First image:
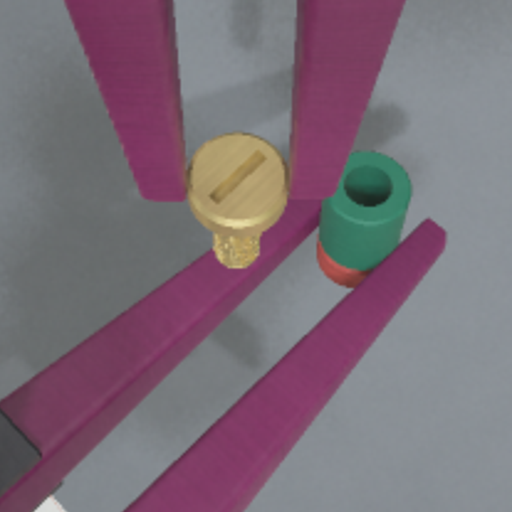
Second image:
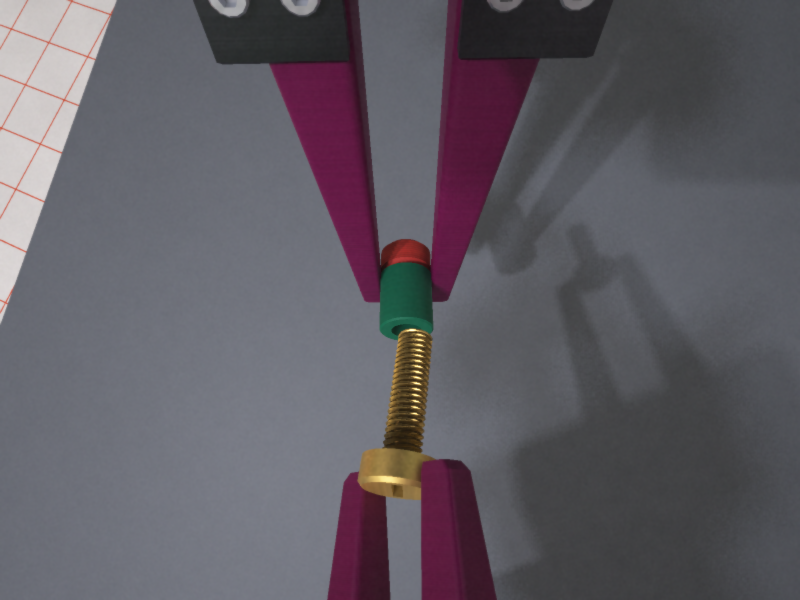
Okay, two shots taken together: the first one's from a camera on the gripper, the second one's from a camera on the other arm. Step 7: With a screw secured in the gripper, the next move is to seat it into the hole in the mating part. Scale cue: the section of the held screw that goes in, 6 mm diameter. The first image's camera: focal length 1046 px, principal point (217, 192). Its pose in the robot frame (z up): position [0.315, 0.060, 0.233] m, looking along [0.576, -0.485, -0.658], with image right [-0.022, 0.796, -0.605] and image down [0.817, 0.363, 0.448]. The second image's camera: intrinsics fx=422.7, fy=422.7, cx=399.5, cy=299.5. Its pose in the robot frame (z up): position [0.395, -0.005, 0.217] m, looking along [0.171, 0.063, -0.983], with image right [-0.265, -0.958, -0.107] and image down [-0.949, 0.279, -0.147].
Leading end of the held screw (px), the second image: (415, 336)
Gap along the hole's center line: 13.6 mm
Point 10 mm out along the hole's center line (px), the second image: (406, 370)
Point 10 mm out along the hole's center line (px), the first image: (375, 149)
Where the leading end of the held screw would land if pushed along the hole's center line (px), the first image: (237, 292)
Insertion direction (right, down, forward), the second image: [0.00, -0.87, 0.49]
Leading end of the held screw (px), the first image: (236, 248)
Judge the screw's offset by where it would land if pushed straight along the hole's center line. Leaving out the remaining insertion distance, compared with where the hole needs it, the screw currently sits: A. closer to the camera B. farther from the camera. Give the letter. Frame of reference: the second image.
A
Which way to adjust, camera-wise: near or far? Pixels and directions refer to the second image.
Far.
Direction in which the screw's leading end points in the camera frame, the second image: [0.12, -0.81, 0.57]
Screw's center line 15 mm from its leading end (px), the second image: (405, 422)
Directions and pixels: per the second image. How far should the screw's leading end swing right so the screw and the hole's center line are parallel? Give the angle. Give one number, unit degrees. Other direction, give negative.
-7
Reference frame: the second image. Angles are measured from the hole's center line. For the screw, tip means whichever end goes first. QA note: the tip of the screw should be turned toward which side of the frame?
Left
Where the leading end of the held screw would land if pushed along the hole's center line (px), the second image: (414, 270)
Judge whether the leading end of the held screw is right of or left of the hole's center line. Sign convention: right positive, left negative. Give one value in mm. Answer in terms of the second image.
+1.8
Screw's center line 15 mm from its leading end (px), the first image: (237, 208)
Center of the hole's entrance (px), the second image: (406, 330)
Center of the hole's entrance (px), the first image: (368, 185)
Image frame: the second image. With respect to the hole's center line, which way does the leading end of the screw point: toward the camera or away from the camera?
Away
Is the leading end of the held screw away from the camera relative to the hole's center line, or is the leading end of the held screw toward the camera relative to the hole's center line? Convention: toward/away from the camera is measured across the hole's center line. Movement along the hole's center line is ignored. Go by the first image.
Toward
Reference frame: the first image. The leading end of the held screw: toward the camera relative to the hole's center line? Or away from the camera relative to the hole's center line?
Toward
